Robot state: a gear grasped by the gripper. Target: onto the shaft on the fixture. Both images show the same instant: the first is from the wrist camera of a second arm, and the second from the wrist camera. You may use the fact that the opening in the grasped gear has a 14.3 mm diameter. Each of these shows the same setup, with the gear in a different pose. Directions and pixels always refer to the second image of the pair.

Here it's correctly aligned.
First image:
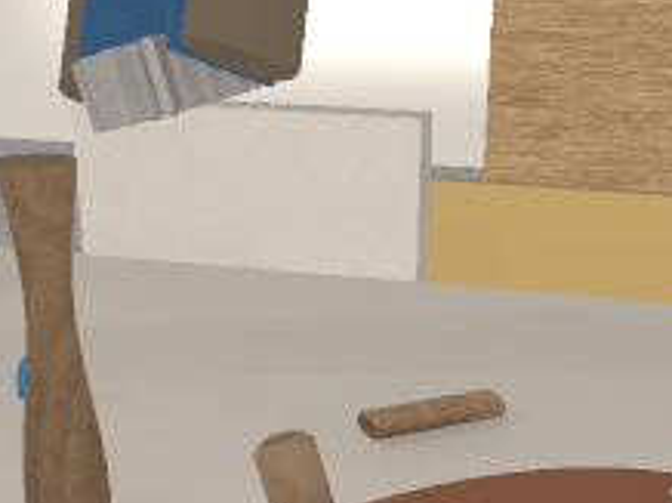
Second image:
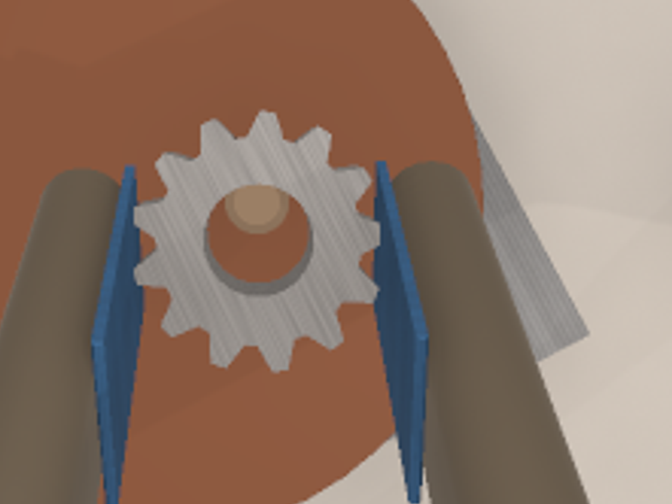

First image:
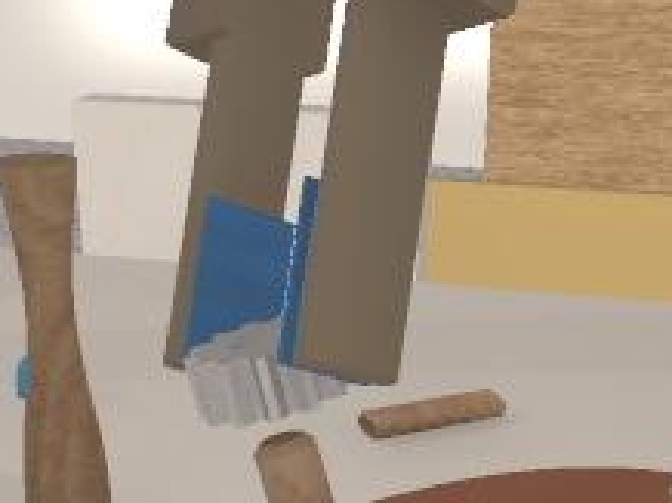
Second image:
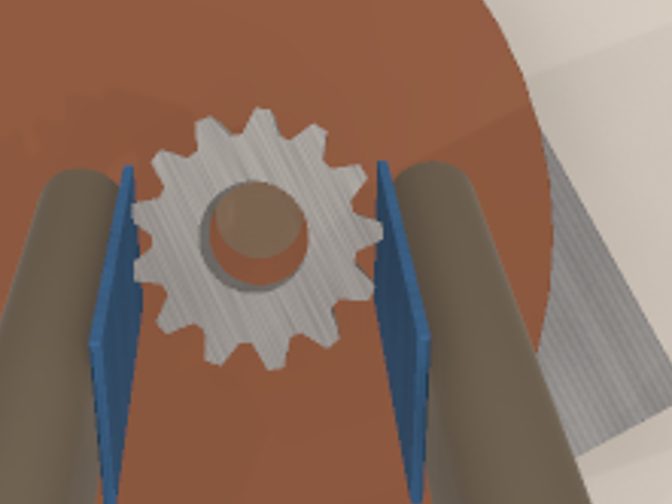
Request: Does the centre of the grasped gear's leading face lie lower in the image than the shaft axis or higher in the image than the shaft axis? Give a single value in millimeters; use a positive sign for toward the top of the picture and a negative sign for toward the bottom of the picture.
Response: -2

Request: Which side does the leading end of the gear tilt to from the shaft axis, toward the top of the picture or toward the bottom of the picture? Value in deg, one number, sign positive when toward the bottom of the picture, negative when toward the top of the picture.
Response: 0

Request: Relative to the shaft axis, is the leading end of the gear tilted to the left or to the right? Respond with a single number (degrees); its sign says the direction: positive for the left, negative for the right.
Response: -4

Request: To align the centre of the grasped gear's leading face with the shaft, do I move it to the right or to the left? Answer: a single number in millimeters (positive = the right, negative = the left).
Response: 0

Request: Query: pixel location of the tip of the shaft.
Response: [259, 213]

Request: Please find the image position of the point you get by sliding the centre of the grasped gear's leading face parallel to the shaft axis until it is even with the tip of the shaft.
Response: [259, 230]

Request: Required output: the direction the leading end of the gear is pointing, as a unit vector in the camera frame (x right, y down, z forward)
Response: [0.09, 0.17, 0.98]

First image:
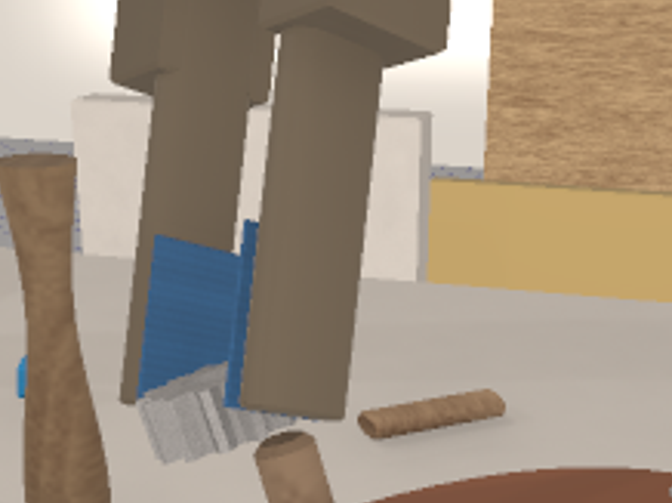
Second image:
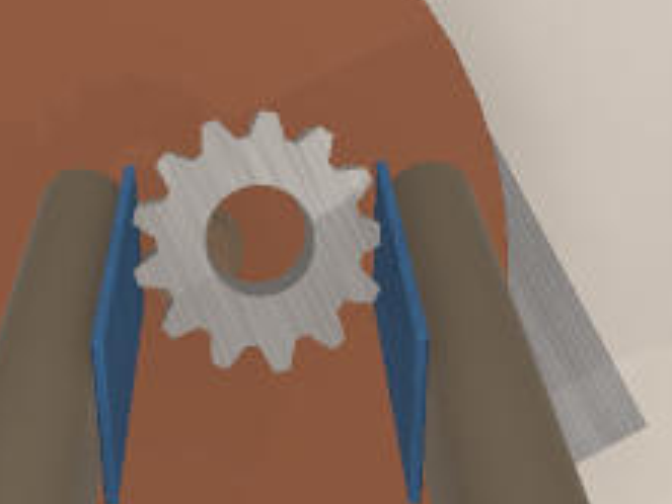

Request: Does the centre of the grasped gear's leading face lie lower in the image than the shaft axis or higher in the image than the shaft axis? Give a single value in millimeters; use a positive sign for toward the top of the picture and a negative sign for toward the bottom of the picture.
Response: +5

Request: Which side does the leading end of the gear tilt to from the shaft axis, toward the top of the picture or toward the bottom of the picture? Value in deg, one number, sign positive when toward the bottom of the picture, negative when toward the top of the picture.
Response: 0

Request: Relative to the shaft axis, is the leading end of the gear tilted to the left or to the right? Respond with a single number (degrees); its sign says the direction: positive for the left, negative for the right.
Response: +3

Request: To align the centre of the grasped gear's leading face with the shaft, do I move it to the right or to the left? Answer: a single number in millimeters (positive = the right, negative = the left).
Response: -9

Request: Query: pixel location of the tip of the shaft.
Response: [194, 268]

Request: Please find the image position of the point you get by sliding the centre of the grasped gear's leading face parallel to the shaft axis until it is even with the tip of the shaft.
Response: [254, 229]

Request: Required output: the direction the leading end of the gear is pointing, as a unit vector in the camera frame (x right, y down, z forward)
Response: [-0.03, 0.12, 0.99]

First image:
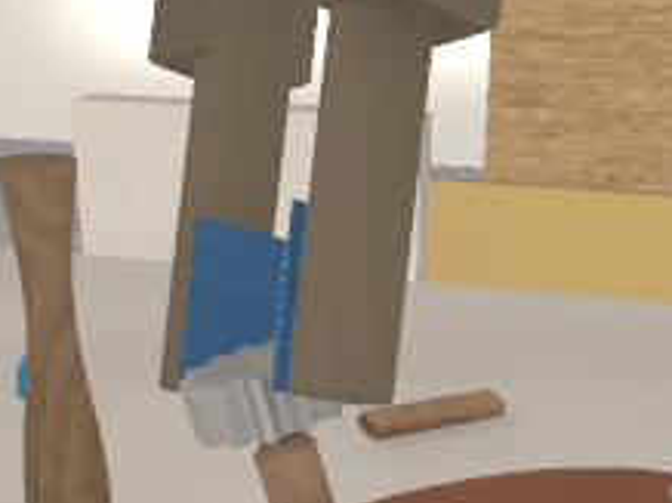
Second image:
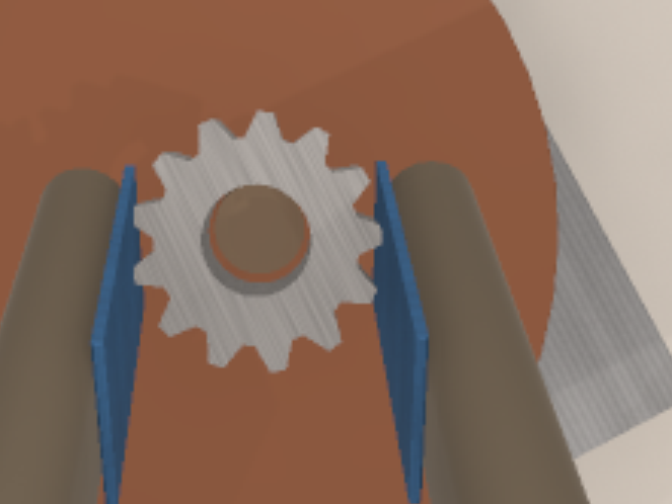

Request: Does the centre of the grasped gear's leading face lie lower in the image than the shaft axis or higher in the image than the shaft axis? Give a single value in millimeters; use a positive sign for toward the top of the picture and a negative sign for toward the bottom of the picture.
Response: 0

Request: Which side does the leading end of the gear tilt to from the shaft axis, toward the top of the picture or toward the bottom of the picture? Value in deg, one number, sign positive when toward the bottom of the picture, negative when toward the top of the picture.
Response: 0

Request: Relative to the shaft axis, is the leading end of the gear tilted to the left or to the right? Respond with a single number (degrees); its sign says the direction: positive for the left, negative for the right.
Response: -2

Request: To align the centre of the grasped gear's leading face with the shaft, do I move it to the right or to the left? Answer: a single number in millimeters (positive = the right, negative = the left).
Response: 0

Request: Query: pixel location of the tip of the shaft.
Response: [259, 229]

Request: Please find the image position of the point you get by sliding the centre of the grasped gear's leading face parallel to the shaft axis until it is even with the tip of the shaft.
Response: [259, 228]

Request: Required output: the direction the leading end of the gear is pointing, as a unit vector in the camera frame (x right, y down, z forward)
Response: [0.06, 0.12, 0.99]

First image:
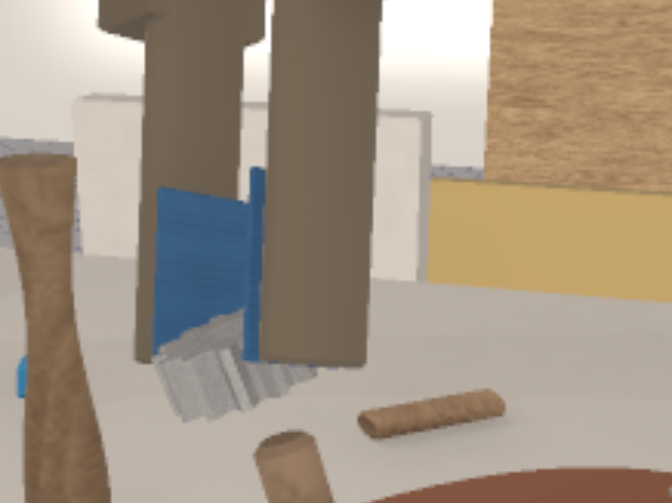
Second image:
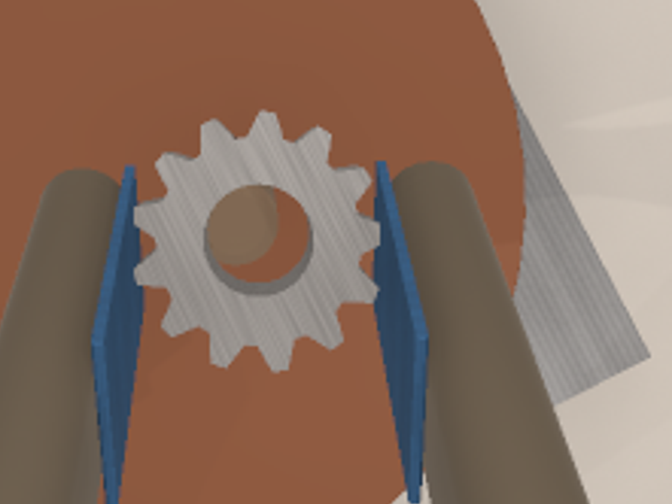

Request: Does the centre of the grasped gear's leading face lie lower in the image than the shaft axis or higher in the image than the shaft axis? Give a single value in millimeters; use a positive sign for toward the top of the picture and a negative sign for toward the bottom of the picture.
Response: +1

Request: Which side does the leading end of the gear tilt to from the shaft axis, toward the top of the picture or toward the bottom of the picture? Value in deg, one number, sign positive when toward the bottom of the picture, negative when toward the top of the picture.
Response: +5

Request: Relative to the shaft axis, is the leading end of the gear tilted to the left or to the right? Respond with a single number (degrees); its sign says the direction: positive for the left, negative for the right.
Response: 0

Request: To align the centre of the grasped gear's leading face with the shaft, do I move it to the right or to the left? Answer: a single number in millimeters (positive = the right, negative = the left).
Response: -3

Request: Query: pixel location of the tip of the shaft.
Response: [235, 224]

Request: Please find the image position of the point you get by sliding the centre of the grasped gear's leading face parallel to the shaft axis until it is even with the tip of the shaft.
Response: [257, 217]

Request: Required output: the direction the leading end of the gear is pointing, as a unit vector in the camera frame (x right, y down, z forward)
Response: [0.02, 0.12, 0.99]

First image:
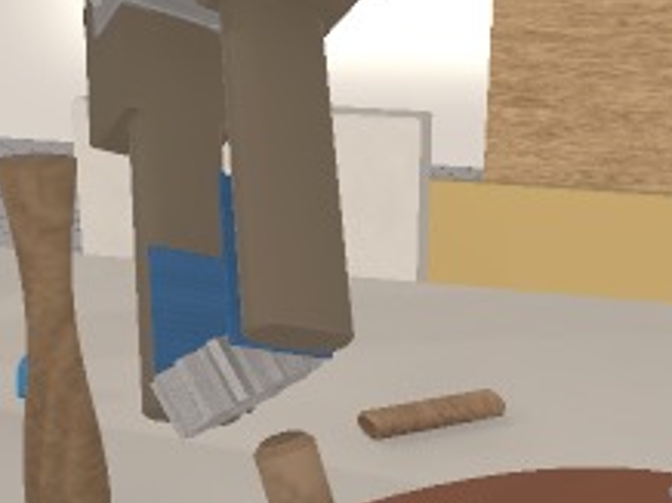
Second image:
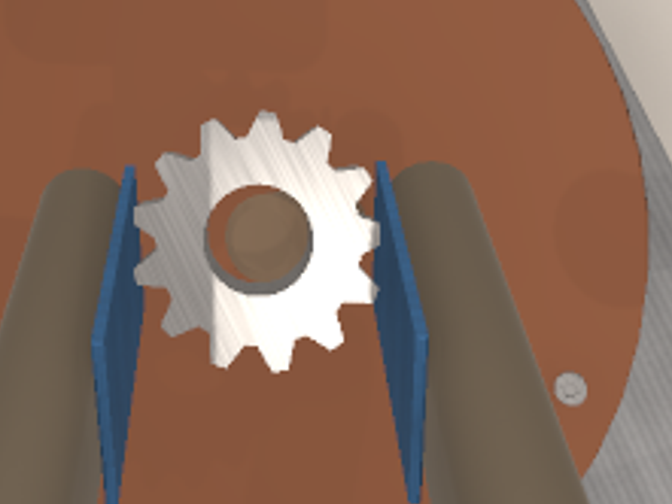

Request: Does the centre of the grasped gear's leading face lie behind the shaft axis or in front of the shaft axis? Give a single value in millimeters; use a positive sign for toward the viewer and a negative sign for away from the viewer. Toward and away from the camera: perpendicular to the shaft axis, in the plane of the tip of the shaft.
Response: +3

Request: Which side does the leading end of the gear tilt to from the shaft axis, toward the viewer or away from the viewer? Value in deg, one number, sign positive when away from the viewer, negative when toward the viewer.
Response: +20

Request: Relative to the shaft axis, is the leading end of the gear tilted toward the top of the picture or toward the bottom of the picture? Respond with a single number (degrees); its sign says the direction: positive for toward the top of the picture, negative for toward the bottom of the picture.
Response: +5

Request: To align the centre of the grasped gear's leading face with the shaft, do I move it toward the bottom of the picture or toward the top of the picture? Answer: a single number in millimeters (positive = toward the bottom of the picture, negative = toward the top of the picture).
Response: +1

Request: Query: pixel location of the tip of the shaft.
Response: [261, 239]

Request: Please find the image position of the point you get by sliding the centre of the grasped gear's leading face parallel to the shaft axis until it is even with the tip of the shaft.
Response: [278, 226]

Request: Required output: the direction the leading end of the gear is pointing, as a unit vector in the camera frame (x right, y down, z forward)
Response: [0.02, 0.12, 0.99]
